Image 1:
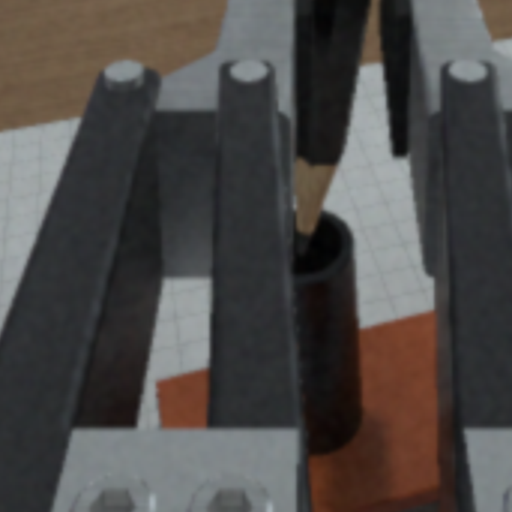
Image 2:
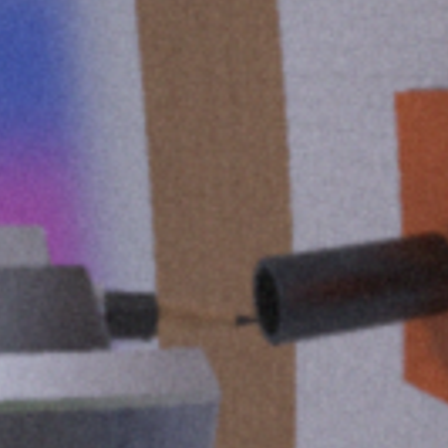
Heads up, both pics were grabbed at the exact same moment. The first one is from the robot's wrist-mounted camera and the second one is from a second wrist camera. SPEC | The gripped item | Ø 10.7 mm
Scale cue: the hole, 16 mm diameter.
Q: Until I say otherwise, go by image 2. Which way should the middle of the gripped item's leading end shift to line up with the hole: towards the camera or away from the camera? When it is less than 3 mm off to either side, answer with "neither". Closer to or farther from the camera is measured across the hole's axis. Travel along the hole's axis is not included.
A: Away
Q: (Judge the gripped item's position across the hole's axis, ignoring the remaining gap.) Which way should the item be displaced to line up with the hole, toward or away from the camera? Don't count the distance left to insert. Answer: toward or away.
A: away
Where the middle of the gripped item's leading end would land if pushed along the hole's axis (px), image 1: (302, 275)
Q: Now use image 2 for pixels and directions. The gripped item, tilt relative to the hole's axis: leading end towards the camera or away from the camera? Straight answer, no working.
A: Away
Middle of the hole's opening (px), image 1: (303, 243)
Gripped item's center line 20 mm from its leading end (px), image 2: (173, 318)
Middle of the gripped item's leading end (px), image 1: (301, 252)
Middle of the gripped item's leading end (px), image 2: (257, 320)
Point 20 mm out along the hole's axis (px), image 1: (297, 163)
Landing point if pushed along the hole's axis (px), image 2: (281, 317)
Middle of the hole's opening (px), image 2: (267, 301)
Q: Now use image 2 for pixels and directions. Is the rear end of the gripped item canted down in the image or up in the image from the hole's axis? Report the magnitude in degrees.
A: 9° up
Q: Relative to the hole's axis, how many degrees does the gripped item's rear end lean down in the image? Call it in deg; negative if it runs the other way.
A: -9
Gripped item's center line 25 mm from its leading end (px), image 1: (318, 147)
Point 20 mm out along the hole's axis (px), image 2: (185, 313)
